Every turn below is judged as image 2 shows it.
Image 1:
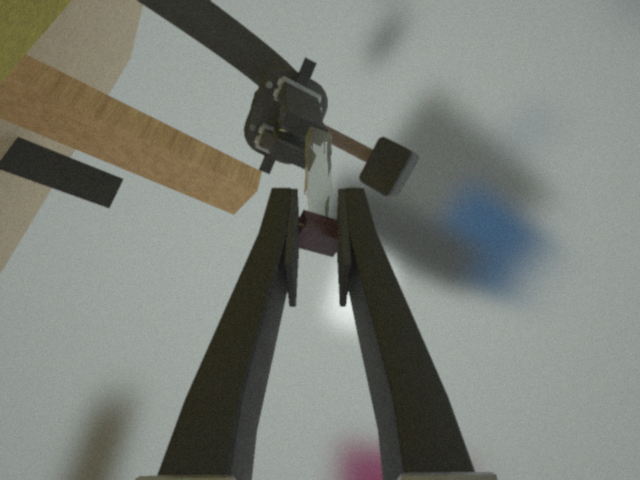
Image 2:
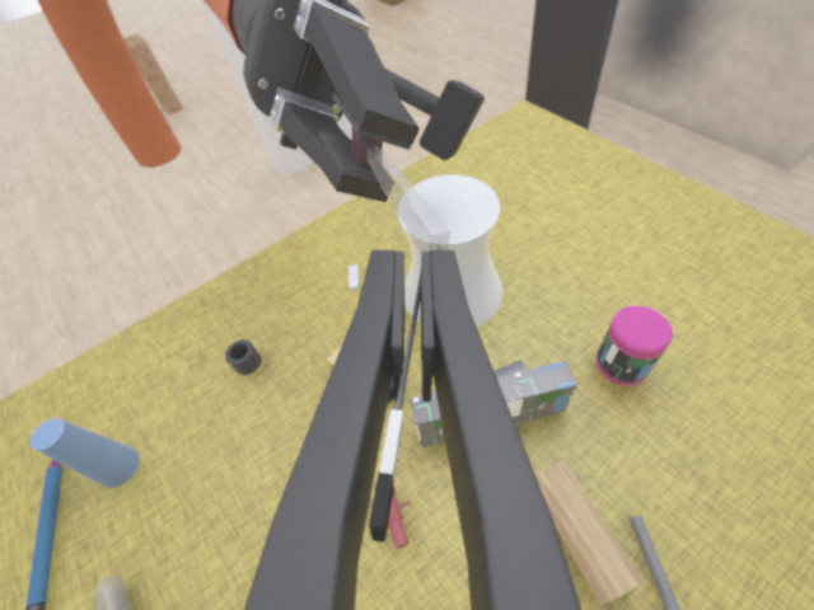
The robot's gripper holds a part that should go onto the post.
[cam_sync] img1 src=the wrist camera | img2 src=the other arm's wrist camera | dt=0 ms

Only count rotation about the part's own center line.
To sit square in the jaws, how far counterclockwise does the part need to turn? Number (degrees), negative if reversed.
-22.0
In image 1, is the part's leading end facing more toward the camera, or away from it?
away
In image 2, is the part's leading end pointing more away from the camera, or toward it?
toward
